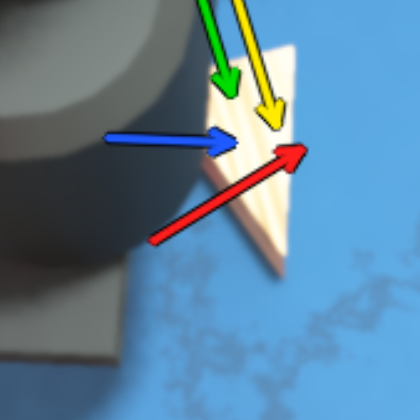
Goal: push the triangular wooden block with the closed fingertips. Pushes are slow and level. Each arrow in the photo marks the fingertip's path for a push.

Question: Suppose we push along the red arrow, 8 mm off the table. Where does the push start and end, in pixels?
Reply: From (153, 240) to (300, 149)

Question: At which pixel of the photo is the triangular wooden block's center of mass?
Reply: (245, 139)

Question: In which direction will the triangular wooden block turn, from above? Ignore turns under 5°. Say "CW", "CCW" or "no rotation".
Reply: CCW
